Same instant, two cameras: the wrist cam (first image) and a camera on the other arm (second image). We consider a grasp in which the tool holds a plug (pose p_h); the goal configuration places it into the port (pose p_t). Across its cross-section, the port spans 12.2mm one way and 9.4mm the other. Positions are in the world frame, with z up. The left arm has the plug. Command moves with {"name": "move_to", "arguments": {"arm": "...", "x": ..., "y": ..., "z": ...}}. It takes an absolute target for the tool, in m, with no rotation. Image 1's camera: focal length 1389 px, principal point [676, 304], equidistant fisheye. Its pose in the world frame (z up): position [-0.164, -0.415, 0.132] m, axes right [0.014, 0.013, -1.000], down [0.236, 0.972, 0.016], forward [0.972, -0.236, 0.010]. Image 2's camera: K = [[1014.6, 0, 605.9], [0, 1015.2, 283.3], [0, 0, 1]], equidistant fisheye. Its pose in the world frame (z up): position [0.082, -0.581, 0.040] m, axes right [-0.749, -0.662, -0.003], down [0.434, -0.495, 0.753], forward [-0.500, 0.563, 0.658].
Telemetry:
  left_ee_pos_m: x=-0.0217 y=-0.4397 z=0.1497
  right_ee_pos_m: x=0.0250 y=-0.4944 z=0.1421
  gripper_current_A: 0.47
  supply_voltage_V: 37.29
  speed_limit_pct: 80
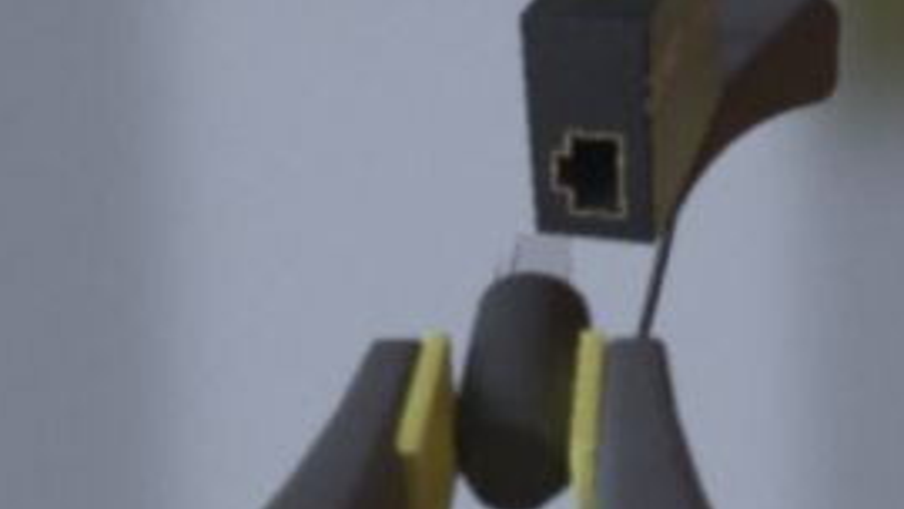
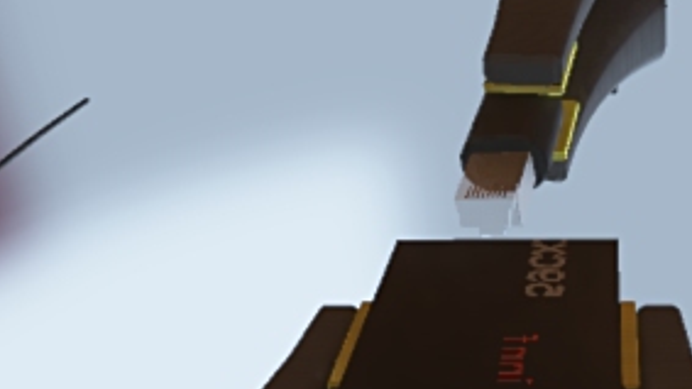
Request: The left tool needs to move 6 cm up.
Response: {"name": "move_to", "arguments": {"arm": "left", "x": -0.0217, "y": -0.4397, "z": 0.2097}}
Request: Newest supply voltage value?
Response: 37.29 V
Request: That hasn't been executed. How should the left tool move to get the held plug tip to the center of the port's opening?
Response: {"name": "move_to", "arguments": {"arm": "left", "x": -0.0050, "y": -0.4585, "z": 0.1444}}
